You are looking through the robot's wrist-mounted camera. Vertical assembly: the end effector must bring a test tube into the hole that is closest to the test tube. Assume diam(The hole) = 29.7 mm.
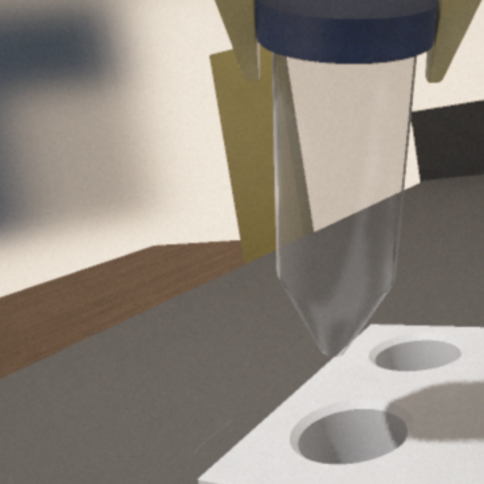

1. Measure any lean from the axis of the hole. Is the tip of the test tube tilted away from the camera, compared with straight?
Yes

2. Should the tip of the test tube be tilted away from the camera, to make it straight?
No

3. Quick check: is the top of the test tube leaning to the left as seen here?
No.

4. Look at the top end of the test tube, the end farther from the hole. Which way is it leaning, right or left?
Right

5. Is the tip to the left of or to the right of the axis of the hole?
left
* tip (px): [333, 347]
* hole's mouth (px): [351, 428]
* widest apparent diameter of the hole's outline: 111 px
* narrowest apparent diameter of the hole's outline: 55 px
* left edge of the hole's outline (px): [296, 437]
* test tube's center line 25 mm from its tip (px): [336, 271]
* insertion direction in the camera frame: [0.15, 0.98, 0.08]
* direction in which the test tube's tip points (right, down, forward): [-0.01, 0.88, 0.48]
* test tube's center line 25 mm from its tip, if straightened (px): [318, 255]
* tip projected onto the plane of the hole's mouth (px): [346, 429]
